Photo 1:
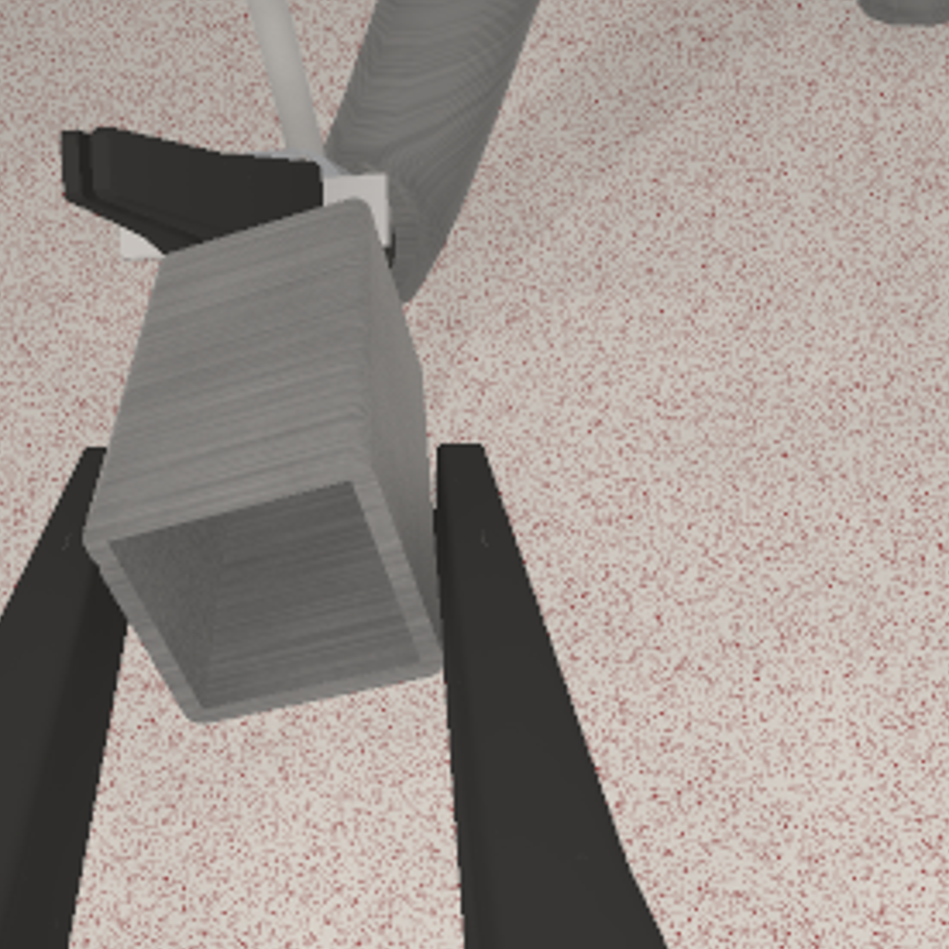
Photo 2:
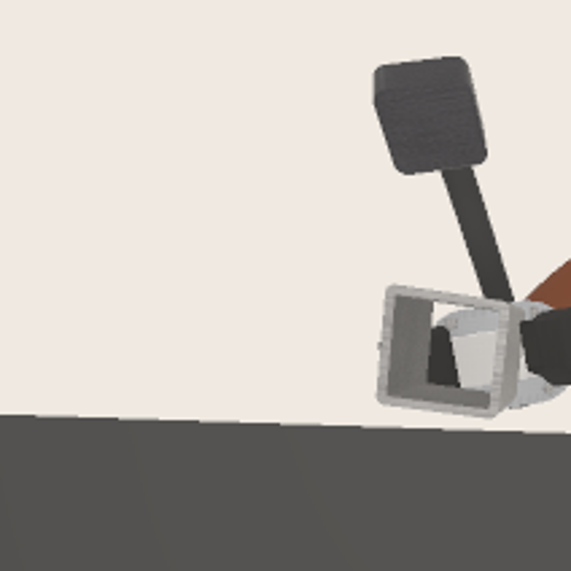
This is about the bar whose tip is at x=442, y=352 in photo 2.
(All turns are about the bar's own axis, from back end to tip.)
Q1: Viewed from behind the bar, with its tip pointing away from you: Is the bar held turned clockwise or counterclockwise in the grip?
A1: counterclockwise
